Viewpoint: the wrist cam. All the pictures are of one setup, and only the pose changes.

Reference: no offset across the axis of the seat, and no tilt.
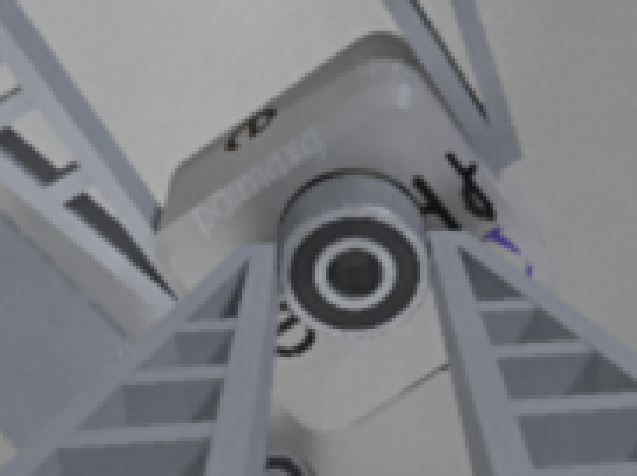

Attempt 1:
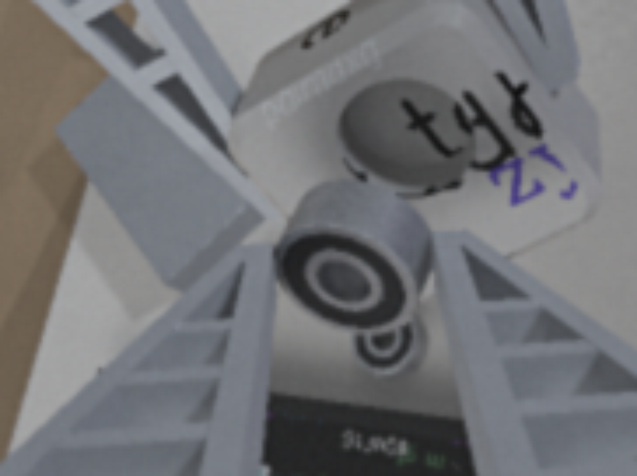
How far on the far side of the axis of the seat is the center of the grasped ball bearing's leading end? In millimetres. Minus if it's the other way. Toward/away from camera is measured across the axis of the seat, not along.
3.9
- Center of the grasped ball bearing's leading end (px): (365, 236)

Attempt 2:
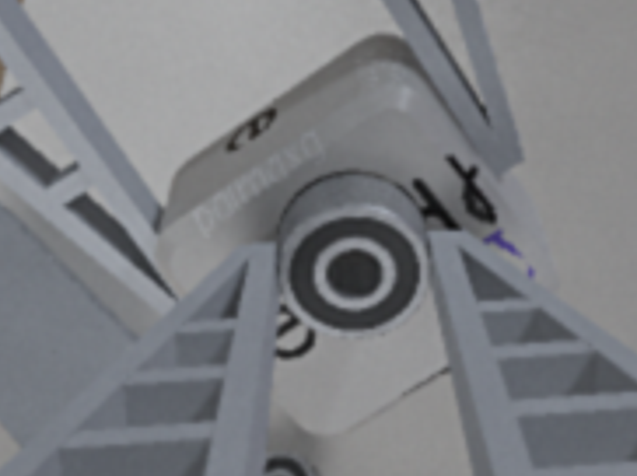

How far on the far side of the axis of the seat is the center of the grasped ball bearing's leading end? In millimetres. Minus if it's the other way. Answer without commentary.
0.0
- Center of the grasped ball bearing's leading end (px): (352, 241)

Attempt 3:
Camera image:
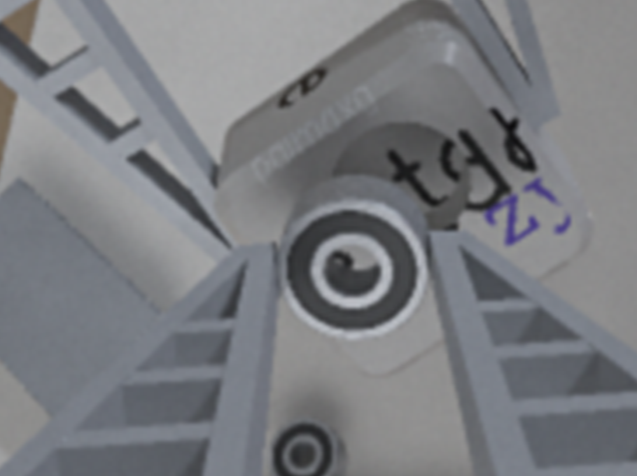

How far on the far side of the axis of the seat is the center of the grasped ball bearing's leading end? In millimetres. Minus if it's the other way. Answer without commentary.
1.0
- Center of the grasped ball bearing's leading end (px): (357, 243)

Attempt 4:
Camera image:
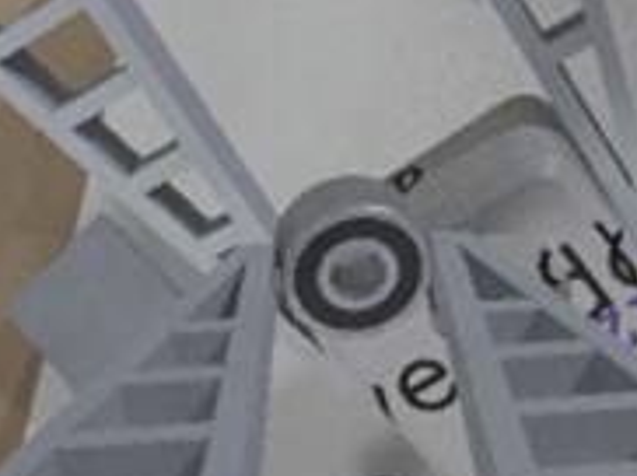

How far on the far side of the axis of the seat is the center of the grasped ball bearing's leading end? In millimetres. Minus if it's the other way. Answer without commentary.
-10.5
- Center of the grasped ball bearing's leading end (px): (347, 241)

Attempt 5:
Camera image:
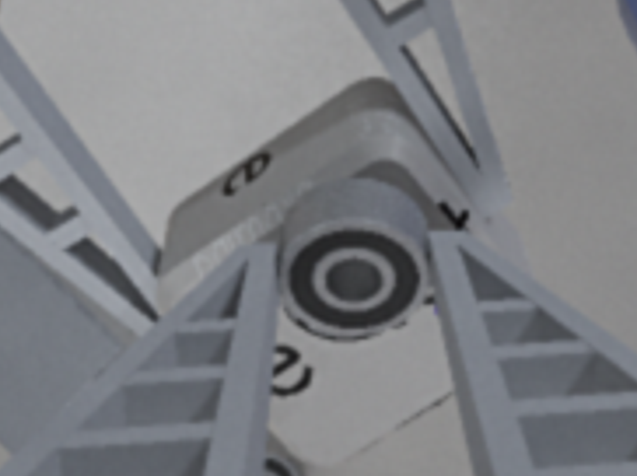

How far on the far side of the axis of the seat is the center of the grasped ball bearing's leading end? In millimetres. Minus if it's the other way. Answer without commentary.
-8.6
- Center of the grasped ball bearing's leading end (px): (354, 237)

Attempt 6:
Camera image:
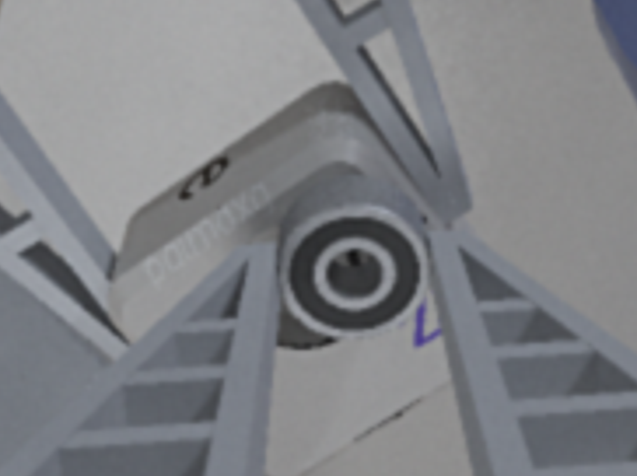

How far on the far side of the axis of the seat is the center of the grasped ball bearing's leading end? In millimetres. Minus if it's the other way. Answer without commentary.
-6.6
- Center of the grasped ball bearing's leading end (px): (352, 241)

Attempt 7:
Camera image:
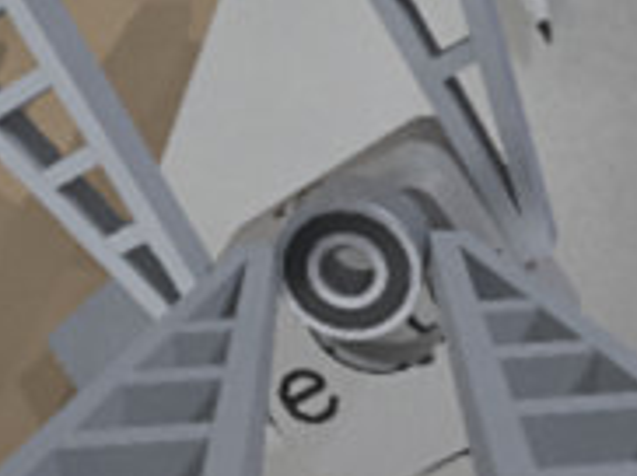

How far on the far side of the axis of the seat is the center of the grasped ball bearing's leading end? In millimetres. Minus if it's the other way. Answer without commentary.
-9.7
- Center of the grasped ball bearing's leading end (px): (359, 243)
